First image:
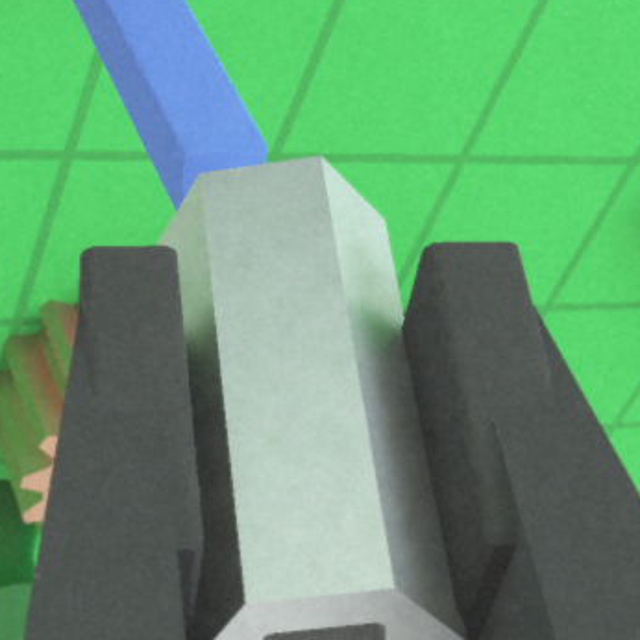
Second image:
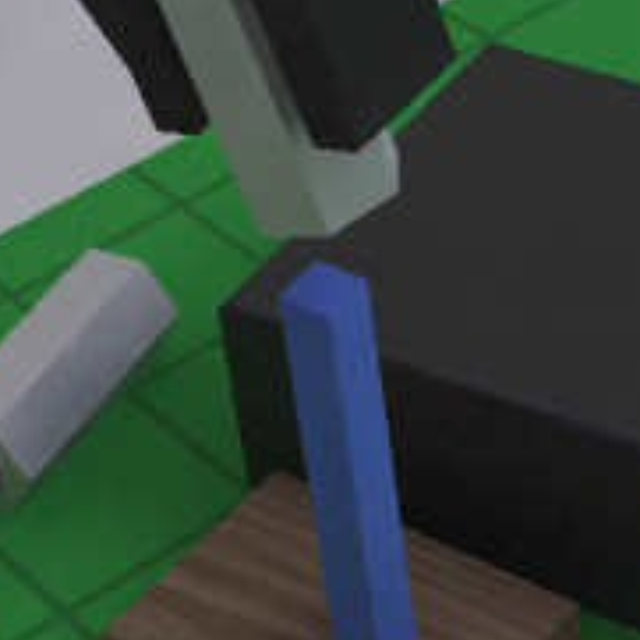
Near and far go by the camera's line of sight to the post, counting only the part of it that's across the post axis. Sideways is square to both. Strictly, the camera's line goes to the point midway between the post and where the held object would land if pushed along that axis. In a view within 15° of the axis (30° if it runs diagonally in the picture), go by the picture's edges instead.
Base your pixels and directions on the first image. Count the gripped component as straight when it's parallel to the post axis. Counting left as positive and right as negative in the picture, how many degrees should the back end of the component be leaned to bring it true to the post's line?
-15°
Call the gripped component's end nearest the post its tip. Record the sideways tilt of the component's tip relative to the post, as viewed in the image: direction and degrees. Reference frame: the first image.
Right, 15°
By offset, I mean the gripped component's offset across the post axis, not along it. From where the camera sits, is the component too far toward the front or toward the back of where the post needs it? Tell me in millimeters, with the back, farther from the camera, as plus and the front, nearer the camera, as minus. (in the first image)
-3.0 mm
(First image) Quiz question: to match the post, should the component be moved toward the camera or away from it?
Away from it
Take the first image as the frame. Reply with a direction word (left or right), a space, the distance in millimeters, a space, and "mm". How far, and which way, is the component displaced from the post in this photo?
right 1.1 mm
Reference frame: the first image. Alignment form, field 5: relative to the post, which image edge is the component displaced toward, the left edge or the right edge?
Right edge
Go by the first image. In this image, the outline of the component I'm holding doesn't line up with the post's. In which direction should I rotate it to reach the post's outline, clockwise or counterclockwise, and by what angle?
Clockwise, 10°.
